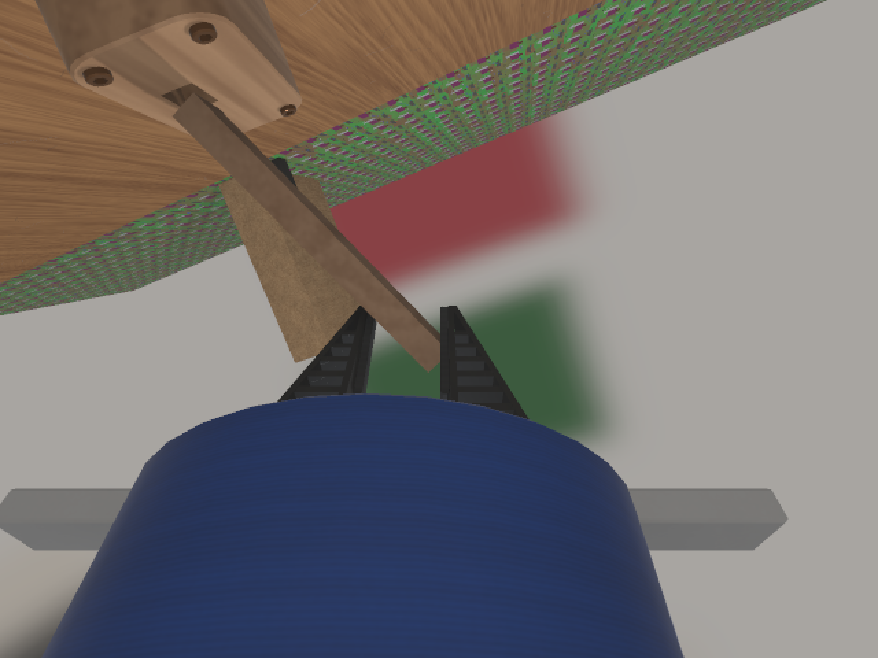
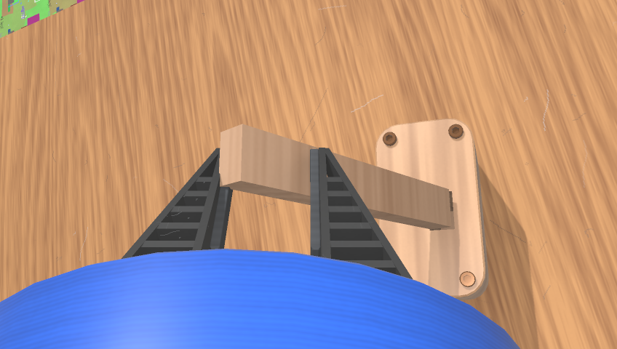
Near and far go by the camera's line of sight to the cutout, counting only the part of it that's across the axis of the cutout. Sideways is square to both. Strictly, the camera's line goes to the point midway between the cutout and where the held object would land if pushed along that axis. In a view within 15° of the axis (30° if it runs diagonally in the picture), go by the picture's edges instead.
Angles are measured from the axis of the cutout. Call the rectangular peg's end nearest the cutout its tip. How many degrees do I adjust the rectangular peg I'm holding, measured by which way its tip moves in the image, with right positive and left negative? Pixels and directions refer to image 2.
-24°
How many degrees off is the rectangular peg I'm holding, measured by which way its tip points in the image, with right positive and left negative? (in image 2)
24°
